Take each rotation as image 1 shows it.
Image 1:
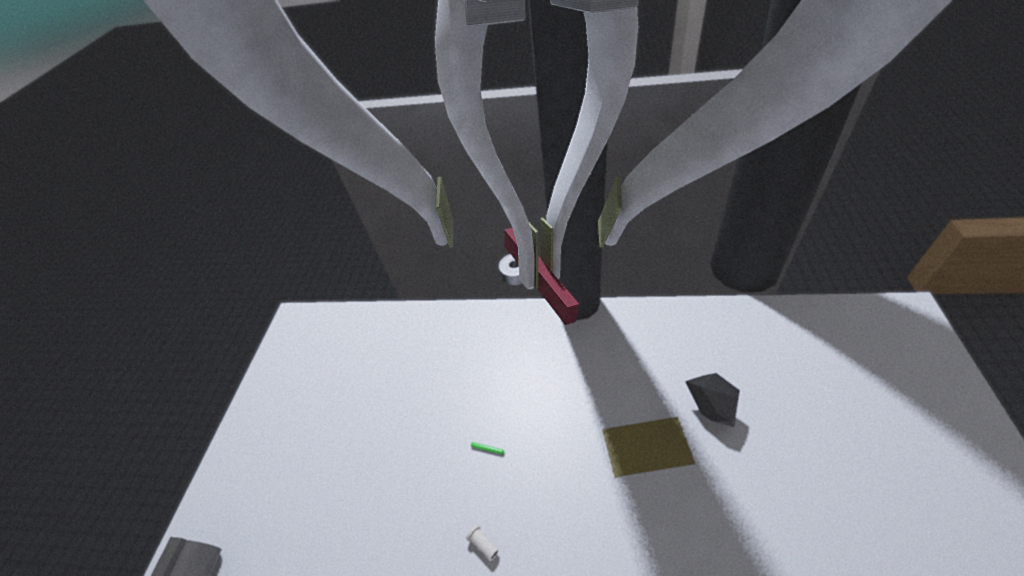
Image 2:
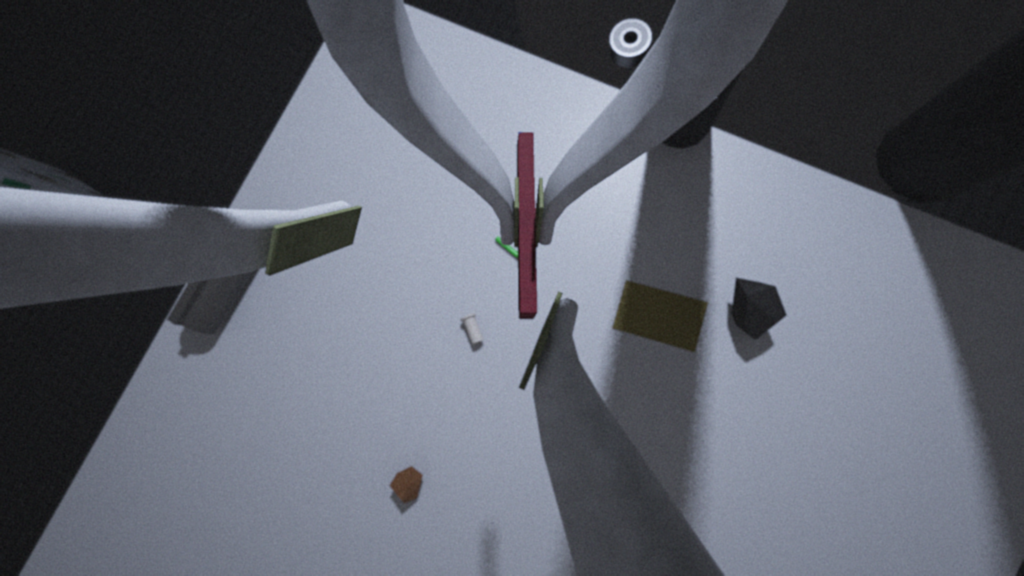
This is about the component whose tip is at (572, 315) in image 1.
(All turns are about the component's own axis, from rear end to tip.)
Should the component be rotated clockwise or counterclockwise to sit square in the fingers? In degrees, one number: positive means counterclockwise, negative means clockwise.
3

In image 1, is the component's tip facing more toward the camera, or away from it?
toward
